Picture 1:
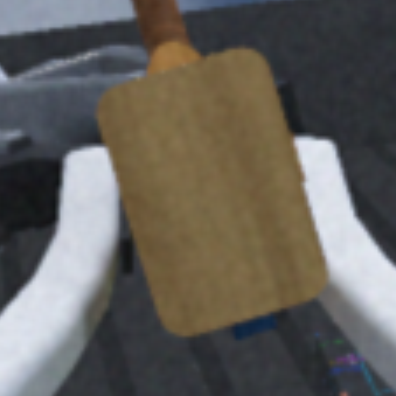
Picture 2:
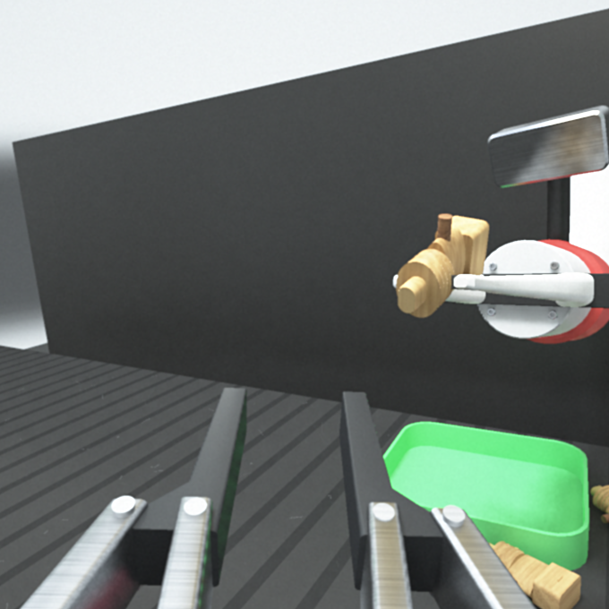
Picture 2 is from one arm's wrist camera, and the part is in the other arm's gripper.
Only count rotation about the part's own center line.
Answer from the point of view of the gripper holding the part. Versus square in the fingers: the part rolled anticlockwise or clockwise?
anticlockwise
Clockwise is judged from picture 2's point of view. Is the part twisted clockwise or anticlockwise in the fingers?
clockwise
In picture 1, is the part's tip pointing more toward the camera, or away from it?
away
